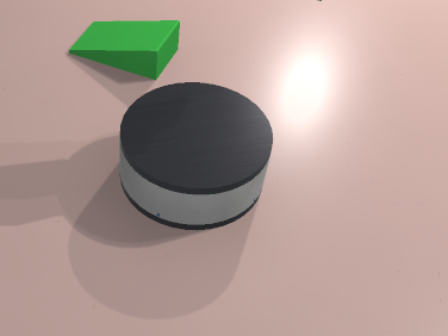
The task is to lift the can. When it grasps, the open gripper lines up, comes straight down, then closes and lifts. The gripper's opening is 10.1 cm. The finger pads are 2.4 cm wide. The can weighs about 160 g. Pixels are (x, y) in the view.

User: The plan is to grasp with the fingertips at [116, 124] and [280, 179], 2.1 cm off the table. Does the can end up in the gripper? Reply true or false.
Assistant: true
